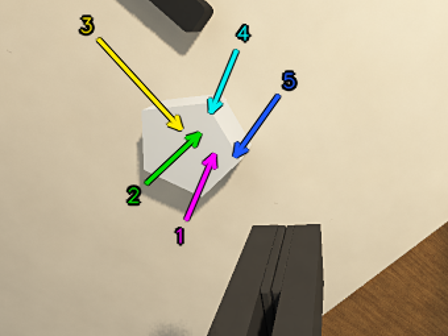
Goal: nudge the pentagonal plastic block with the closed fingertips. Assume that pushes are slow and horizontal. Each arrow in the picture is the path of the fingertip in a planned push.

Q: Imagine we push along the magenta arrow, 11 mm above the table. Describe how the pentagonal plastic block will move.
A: It slides, and turns counterclockwise by about 35° (seen from above).
